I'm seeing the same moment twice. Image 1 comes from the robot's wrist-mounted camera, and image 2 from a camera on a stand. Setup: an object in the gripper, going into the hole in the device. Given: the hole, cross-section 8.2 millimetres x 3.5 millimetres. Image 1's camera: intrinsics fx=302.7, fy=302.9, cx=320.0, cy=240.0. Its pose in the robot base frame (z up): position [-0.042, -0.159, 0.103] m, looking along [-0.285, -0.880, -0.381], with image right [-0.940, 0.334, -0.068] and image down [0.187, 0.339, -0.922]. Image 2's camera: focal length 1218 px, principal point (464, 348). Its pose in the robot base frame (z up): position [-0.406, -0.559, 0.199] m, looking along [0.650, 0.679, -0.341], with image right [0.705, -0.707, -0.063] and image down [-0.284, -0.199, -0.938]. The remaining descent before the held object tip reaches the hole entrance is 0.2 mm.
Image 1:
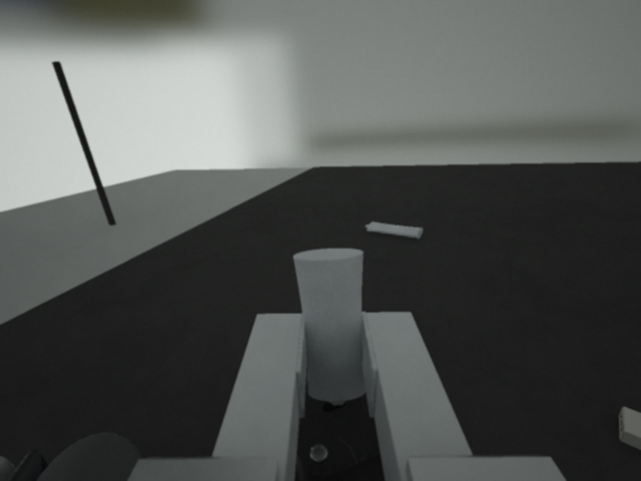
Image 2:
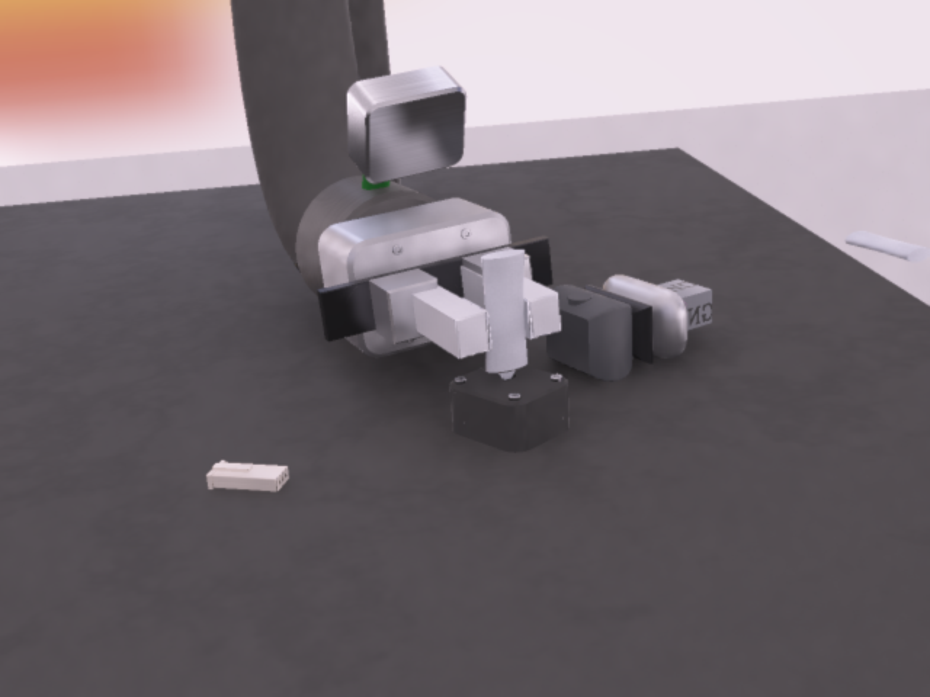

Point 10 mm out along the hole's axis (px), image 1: (332, 382)
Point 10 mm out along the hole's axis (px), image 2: (507, 355)
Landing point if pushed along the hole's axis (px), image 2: (507, 378)
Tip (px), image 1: (337, 403)
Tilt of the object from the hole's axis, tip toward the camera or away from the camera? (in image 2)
Away
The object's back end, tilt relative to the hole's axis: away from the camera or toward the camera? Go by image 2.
Toward
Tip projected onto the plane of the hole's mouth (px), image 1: (337, 403)
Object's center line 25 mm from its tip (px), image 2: (505, 322)
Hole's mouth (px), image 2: (509, 377)
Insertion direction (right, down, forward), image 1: [0.07, 0.92, 0.38]
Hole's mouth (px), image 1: (334, 405)
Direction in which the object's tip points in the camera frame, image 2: [0.04, 0.93, 0.38]
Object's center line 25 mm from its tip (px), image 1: (333, 341)
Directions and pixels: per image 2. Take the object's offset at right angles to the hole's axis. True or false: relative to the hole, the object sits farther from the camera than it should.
False
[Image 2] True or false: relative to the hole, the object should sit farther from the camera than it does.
True
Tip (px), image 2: (507, 378)
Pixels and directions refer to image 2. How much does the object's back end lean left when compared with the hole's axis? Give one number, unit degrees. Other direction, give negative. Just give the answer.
-1
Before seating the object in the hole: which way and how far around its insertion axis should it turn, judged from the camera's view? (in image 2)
counterclockwise 20°
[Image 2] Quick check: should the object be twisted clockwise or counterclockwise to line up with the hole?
counterclockwise
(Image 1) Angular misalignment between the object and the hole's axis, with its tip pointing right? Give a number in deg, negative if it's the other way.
0
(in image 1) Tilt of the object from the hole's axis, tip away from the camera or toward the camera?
Toward
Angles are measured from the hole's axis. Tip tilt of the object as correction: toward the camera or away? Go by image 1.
As correction, the tip should be tilted 2° away from the camera.
